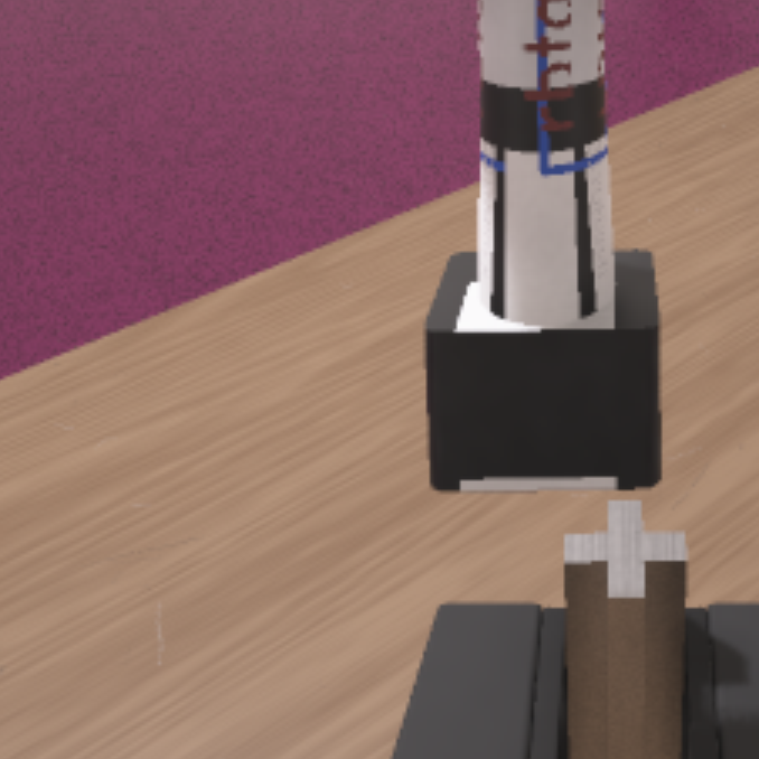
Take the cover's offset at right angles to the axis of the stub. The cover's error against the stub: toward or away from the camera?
Toward

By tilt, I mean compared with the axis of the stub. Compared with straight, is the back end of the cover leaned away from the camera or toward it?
Away from the camera

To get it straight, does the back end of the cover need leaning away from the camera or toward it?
Toward the camera

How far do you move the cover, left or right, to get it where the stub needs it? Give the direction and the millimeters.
6 mm right

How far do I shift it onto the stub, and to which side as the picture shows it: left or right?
6 mm to the right
